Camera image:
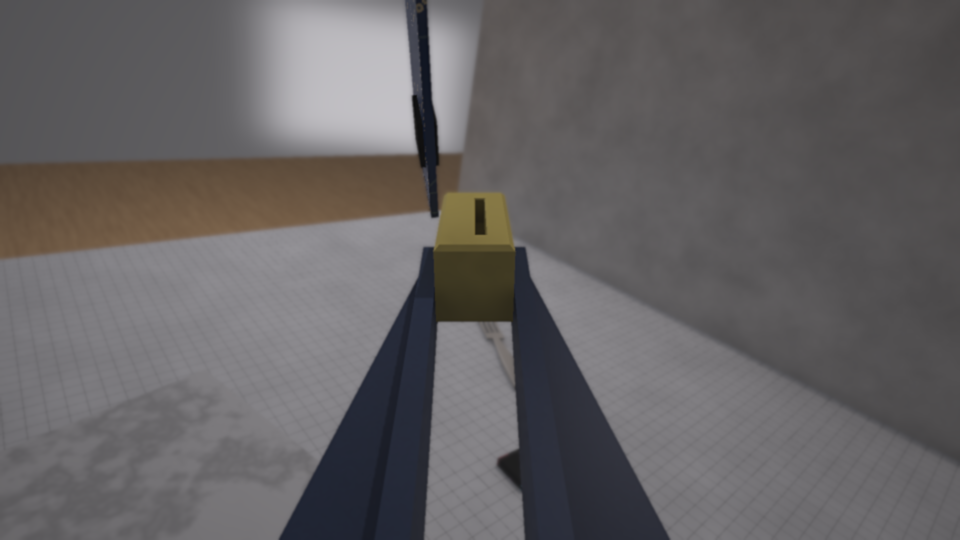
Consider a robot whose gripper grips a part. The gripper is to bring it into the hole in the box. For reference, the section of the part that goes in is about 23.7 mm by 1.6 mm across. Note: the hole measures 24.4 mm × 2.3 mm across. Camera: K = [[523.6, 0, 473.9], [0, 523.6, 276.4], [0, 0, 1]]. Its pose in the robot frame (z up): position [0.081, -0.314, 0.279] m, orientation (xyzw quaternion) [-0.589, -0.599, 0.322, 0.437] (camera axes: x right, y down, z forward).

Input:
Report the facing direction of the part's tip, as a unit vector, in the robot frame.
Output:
[-0.43, 0.15, -0.89]
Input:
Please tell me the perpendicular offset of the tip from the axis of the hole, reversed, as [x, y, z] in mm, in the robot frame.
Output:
[1.3, 11.0, 1.6]
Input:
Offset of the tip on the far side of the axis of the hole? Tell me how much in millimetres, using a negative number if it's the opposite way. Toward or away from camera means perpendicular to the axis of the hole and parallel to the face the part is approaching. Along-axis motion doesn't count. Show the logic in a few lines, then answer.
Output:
Tip at (427, 179), hole at (480, 214)
Gap along the axis ≈ 7.6 mm
Pushed straight in, it lands at (428, 214)
Its miss has a component of 1.3 px away from the camera
Scale that way ≈ 1.46 px/mm
Offset = 1.3 / 1.46 = 0.9 mm
=> 0.9
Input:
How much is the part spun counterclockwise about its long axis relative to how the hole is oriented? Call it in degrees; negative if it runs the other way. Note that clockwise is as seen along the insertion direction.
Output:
11
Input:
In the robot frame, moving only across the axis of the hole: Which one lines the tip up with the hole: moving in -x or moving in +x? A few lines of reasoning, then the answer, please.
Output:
Move right ≈ 11.2 mm, along [0.04, 0.99, 0.14]
Move away from the camera ≈ -0.9 mm, along [-1.00, 0.04, 0.01]
x: 11.2 × 0.04 + -0.9 × -1.0 = 1.3 mm
=> +x
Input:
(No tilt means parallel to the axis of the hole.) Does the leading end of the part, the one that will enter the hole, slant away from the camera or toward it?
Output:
away
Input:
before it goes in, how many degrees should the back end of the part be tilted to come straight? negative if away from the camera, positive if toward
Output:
-26°
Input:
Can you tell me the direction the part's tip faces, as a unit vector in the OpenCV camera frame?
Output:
[-0.01, 0.63, 0.77]
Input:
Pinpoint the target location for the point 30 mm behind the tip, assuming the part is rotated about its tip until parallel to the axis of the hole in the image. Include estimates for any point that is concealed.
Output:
(421, 21)
